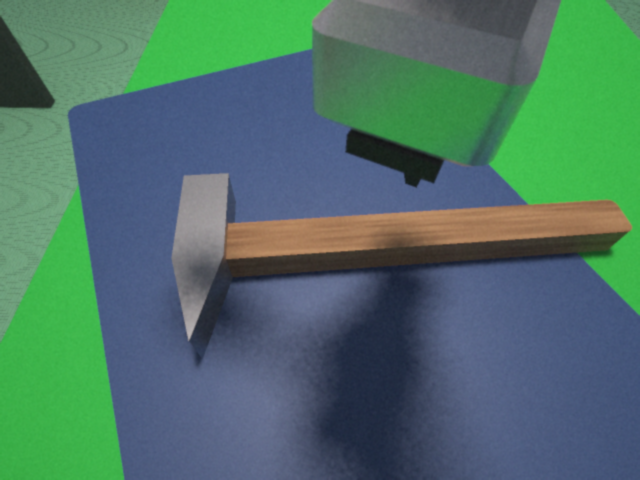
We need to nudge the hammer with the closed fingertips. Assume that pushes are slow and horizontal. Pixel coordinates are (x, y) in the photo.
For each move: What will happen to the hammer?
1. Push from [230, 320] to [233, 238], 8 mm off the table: It slides along with almost no turn.
